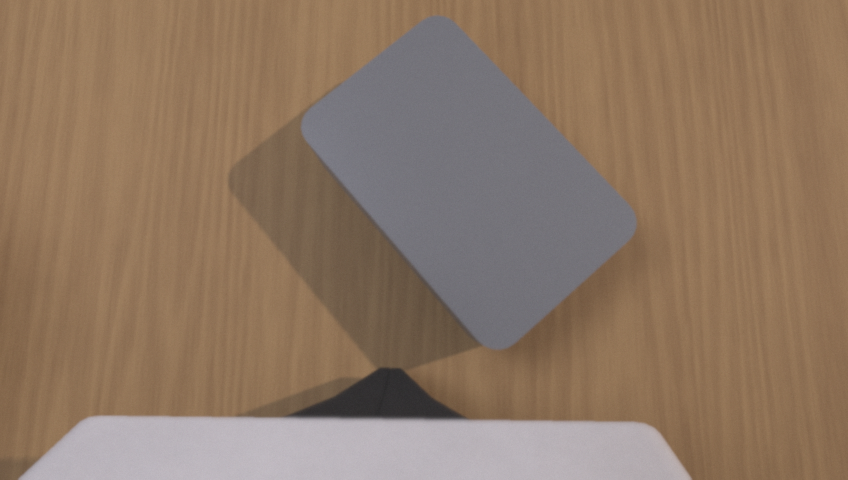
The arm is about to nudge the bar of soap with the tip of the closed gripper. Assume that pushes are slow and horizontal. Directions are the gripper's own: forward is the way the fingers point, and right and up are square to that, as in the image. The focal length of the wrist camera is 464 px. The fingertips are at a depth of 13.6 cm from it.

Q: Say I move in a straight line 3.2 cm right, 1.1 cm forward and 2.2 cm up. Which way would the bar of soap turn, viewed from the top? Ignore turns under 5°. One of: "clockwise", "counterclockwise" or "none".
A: counterclockwise

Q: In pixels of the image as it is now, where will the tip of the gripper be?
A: [497, 294]
